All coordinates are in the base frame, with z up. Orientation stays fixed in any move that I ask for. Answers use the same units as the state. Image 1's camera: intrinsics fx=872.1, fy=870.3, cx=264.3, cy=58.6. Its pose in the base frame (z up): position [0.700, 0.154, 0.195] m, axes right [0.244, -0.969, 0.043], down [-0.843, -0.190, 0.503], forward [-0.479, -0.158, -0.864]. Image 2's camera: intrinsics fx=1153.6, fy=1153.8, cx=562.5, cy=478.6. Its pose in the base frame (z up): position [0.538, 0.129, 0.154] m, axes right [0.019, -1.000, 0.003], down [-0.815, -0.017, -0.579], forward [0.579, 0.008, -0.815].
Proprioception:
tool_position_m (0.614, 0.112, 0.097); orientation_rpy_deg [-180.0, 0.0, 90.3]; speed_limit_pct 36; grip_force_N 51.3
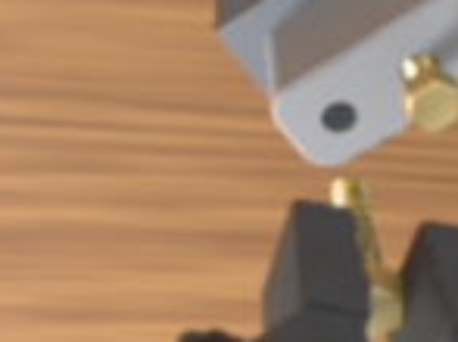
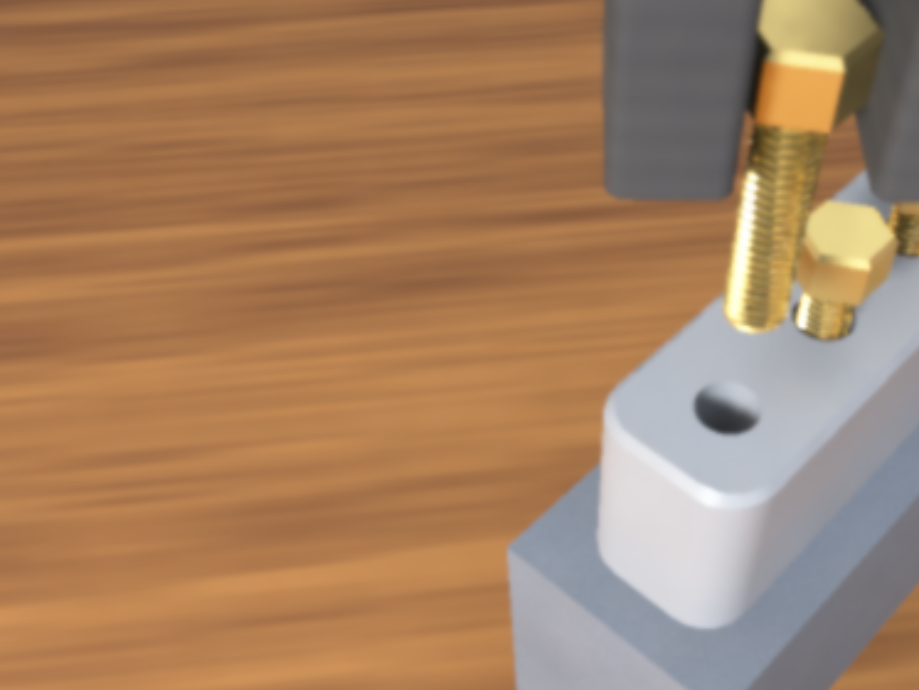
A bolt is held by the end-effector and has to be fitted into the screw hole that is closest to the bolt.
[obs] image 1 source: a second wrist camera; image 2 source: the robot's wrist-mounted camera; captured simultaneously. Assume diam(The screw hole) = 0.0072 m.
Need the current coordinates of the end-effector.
(0.614, 0.112, 0.097)
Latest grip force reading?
51.3 N
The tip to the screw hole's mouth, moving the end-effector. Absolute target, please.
(0.617, 0.112, 0.079)
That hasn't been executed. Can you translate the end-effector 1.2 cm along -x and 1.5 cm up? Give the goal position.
(0.602, 0.112, 0.112)
